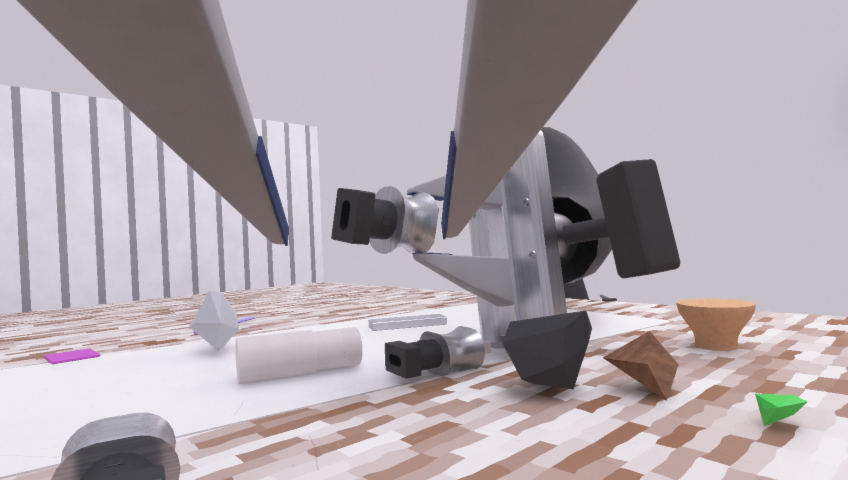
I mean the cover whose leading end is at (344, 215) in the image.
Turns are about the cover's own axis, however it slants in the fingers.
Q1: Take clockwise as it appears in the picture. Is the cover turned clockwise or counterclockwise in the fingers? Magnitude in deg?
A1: 17.7 degrees clockwise
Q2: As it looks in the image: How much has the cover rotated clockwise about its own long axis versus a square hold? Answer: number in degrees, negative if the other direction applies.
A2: 17.7
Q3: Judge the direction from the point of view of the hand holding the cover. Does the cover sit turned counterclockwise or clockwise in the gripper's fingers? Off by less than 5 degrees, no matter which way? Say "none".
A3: Counterclockwise
